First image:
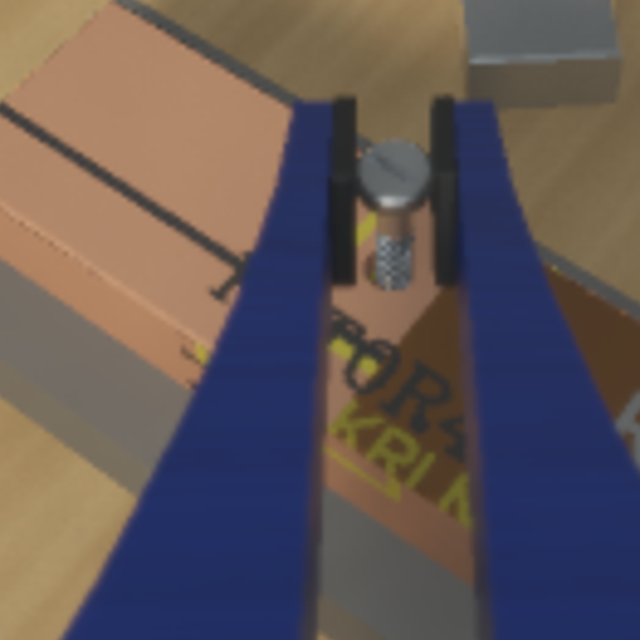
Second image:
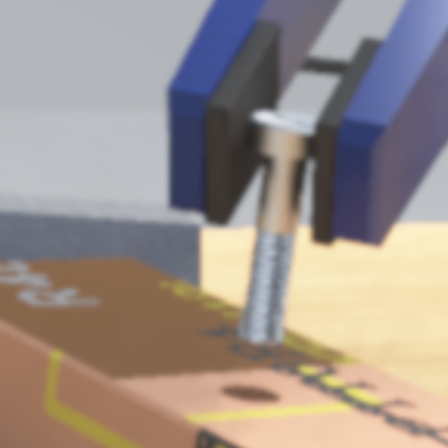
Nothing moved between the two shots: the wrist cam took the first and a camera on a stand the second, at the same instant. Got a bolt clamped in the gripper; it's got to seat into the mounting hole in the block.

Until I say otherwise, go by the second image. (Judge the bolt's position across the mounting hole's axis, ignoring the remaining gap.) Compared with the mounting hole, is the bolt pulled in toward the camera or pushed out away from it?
Pushed out
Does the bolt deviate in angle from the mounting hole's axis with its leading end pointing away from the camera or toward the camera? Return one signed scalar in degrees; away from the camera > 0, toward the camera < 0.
0
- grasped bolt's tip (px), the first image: [395, 276]
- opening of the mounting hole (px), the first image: [388, 268]
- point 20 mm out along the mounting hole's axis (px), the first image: [386, 162]
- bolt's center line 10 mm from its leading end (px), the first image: [394, 224]
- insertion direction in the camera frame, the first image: [-0.01, 0.58, 0.81]
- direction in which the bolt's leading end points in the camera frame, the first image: [-0.01, 0.58, 0.81]
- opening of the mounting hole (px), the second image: [250, 394]
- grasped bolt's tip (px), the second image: [260, 338]
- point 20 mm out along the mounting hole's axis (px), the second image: [283, 172]
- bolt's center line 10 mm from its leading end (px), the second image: [276, 230]
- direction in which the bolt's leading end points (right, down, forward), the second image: [-0.10, 0.95, 0.29]
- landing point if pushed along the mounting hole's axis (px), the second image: [253, 383]
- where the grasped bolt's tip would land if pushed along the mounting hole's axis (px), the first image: [395, 296]
